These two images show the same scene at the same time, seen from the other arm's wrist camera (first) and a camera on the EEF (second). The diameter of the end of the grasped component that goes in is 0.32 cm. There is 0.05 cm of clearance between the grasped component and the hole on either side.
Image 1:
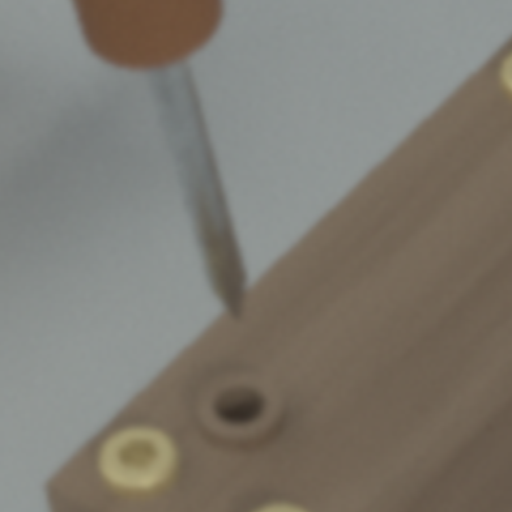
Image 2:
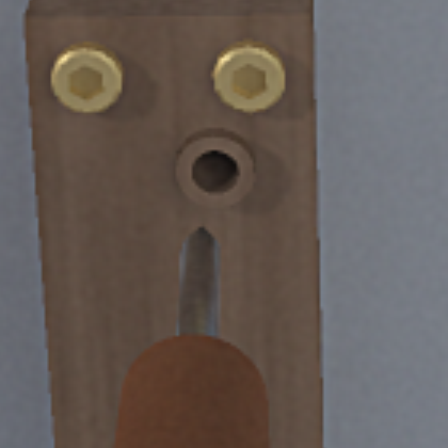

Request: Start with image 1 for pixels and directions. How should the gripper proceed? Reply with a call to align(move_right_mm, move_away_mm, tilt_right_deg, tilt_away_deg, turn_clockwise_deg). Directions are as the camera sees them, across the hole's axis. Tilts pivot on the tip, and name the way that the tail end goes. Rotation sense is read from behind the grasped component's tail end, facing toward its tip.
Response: align(-0.7, 0.3, 6, 3, 0)
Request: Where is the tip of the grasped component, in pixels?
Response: (238, 318)
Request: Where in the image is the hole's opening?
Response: (239, 405)
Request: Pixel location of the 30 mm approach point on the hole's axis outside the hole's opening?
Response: (208, 125)
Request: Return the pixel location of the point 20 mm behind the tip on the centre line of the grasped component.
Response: (188, 142)
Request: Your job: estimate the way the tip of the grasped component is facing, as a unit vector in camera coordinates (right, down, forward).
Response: [0.14, 0.52, 0.84]
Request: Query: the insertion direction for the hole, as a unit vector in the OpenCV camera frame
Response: [0.04, 0.59, 0.81]
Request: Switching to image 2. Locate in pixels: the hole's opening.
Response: (215, 172)
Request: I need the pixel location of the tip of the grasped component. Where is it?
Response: (201, 229)
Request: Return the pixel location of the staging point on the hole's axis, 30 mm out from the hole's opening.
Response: (196, 351)
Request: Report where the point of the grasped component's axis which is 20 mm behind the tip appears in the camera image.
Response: (197, 326)
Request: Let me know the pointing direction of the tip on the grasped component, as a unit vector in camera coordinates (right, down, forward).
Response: [0.08, -0.21, 0.97]
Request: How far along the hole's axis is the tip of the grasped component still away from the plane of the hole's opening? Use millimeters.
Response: 10 mm
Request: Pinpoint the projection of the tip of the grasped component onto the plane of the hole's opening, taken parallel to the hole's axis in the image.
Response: (208, 175)
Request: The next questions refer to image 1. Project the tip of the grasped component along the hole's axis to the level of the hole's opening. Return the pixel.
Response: (247, 406)
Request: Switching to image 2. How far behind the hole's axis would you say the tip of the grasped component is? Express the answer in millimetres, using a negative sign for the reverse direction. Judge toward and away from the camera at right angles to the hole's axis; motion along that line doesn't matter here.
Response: 0
